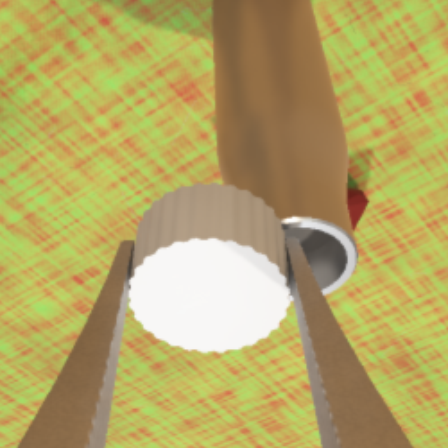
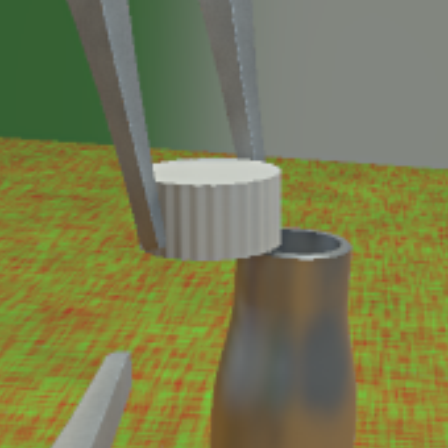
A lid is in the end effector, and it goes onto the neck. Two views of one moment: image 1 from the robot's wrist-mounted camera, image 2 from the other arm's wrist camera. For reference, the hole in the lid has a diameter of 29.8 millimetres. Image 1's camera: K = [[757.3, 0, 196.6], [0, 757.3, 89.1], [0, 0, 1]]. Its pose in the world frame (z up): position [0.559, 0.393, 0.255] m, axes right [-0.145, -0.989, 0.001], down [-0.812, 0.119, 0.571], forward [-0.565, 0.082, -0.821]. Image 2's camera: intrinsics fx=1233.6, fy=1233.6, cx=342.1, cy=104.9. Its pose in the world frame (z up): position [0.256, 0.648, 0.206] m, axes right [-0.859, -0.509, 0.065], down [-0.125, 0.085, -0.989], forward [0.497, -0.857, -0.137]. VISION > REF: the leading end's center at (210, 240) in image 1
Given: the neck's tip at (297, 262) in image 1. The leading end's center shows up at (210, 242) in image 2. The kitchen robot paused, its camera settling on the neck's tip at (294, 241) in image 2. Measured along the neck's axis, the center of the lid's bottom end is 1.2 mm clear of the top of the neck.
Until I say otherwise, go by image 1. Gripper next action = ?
Tilt the lid's tail end 3° further from the camera, pivoting on its leading end. Move the lid 20 mm to the right and 11 mm further from the camera. Then push it straight on.
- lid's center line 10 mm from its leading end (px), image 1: (209, 271)
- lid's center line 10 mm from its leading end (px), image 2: (209, 202)
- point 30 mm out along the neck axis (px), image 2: (301, 124)
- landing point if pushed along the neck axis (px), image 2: (209, 247)
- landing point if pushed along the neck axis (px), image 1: (210, 236)

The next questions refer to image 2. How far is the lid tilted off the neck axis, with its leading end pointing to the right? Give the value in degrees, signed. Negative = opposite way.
3

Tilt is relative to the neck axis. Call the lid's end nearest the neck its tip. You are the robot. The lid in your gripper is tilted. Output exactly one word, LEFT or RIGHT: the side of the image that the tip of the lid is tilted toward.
RIGHT
